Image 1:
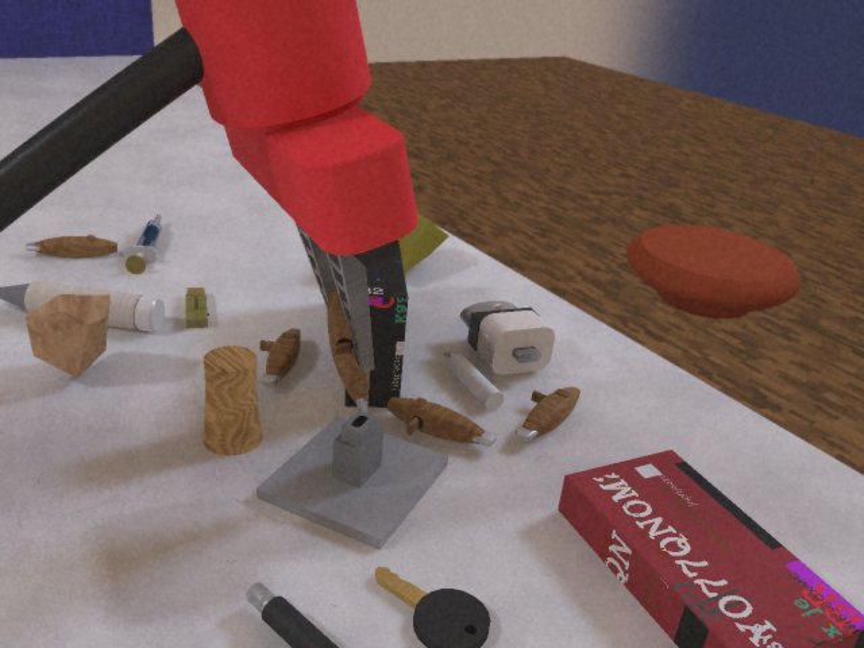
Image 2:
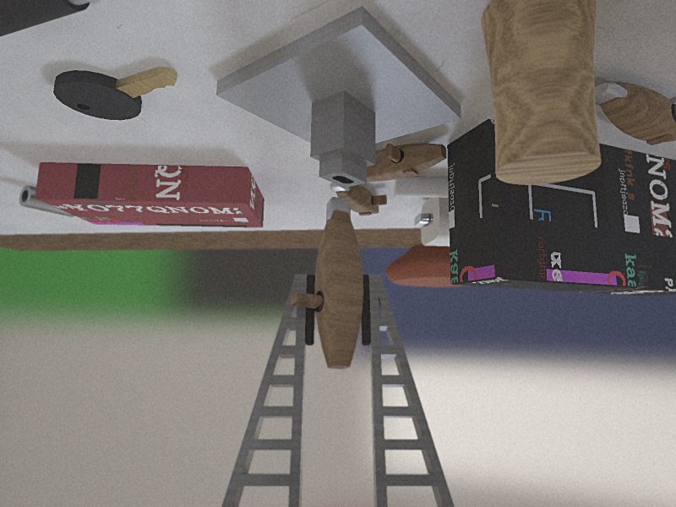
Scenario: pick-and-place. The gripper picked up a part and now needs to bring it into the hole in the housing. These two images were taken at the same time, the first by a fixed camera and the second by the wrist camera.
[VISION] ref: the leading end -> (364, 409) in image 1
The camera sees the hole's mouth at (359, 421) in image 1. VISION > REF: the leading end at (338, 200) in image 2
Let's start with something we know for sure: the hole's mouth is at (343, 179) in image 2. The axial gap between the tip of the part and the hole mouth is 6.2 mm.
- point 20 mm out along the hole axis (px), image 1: (362, 376)
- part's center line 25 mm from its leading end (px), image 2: (338, 275)
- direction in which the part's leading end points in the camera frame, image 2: [0.00, -0.91, 0.41]
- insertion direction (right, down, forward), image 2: [0.02, -0.99, 0.16]
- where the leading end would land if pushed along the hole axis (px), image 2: (338, 180)
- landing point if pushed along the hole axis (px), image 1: (363, 422)

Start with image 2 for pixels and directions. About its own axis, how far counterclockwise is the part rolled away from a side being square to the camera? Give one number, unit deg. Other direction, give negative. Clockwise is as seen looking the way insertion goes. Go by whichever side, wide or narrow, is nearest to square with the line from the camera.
-25.8

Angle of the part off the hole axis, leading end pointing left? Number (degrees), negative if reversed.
0.9

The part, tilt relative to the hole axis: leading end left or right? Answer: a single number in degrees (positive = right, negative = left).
-0.9

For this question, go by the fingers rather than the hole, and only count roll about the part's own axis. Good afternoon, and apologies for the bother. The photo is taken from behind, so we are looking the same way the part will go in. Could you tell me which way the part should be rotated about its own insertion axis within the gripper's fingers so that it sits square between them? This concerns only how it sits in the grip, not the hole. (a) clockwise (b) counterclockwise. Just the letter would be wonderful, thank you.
b

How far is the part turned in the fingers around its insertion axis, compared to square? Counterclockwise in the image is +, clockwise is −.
-25.7°

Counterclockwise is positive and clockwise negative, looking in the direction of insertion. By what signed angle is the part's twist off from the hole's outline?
+26.7°

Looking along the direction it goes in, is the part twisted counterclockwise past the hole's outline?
Yes.

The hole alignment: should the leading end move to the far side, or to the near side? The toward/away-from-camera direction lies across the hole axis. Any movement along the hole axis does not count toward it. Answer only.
near side

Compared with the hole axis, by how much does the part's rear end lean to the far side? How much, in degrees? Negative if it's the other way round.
-15.0

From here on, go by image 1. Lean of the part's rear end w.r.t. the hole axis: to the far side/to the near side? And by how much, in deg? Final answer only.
5.5° to the near side

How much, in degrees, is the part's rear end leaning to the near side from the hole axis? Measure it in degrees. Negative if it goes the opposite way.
5.5
